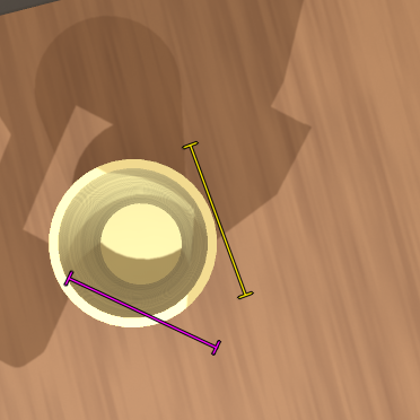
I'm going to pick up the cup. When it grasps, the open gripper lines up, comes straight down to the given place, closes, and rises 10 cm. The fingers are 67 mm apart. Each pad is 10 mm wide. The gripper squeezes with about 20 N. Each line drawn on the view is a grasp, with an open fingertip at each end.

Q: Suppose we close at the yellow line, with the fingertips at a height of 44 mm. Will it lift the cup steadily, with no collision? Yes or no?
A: No
